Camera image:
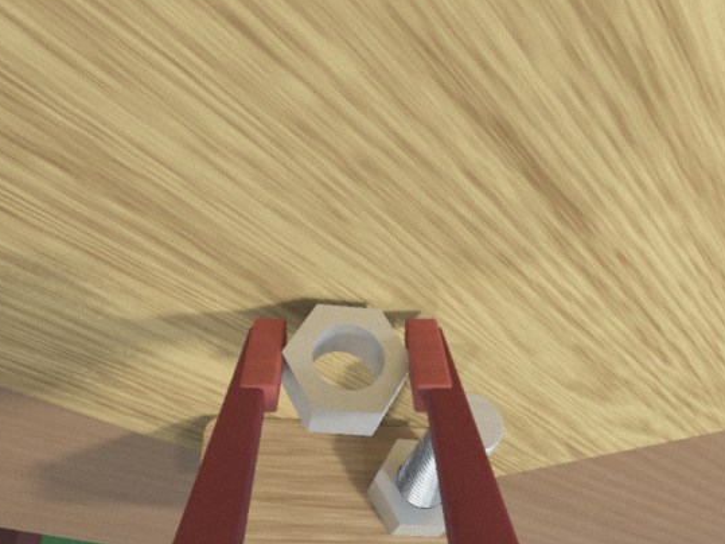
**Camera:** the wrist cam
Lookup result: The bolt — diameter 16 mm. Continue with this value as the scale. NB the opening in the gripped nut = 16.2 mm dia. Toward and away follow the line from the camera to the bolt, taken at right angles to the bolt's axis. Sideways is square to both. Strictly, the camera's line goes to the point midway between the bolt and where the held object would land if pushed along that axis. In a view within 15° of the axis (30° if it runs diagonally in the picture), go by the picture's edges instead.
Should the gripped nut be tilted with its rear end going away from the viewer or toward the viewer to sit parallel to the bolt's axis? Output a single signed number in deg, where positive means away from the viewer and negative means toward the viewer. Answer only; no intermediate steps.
0
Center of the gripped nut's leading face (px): (340, 382)
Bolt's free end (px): (473, 421)
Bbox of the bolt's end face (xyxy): [443, 393, 502, 450]
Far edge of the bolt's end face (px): (484, 397)
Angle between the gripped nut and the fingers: 61°
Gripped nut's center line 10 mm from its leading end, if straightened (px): (346, 363)
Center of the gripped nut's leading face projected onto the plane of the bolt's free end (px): (339, 384)
